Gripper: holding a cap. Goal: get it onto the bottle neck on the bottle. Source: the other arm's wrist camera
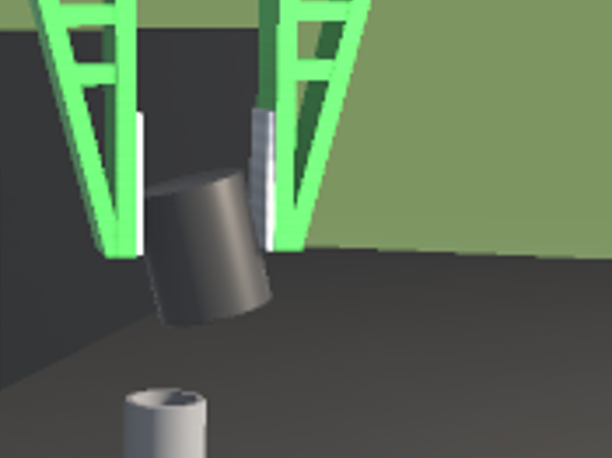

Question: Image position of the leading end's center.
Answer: (216, 310)
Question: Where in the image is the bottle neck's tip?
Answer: (165, 398)
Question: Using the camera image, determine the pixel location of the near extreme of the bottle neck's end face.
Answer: (164, 408)
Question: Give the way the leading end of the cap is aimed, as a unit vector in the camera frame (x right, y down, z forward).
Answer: [0.24, 0.95, 0.20]
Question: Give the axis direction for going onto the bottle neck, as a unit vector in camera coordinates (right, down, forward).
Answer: [0.00, 0.98, 0.19]
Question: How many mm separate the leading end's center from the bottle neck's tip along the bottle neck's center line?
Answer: 13 mm
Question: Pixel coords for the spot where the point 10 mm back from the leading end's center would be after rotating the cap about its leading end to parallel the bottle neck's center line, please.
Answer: (217, 242)
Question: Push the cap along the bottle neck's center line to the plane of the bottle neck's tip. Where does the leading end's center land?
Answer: (214, 395)
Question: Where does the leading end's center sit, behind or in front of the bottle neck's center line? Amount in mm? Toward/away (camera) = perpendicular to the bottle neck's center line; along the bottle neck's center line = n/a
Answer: Can't tell exactly from this view: somewhere between 1 mm in front and 9 mm behind. I'd look again from closer, or from another side.
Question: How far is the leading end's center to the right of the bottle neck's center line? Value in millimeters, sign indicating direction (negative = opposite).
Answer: 7
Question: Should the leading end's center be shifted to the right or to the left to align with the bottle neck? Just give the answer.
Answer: left
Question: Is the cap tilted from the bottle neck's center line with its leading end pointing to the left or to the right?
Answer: right
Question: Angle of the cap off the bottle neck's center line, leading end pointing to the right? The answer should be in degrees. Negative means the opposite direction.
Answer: 13.7
